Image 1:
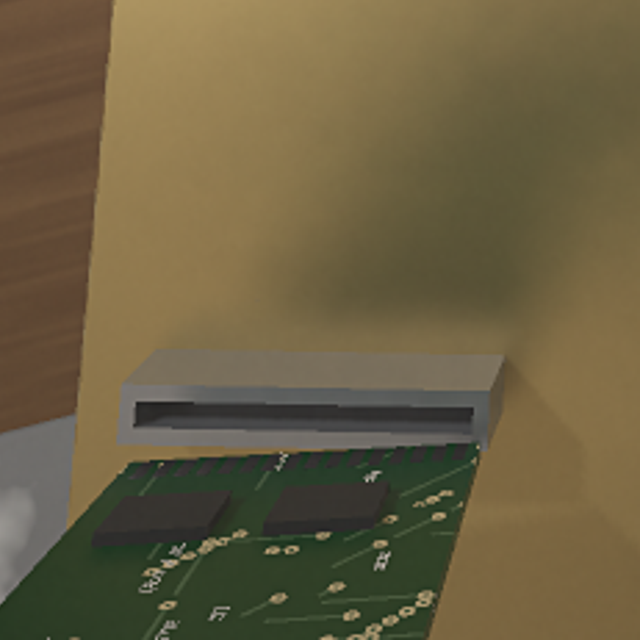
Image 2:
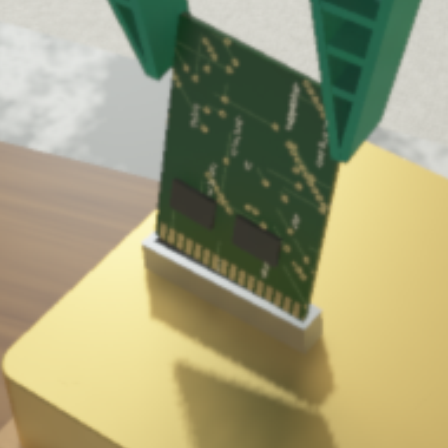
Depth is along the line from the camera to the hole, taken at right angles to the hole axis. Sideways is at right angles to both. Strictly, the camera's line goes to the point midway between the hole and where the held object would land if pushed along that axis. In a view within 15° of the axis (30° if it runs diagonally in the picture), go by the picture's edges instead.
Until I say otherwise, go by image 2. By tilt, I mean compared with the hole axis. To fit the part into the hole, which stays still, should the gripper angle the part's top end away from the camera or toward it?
Angle the top end 2 degrees toward the camera.

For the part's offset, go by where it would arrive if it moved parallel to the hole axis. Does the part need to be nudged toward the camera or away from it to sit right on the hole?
Away from it

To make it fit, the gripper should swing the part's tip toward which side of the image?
Right

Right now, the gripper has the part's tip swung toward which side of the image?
Left

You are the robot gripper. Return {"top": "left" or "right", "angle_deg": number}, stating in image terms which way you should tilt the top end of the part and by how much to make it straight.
{"top": "left", "angle_deg": 10}
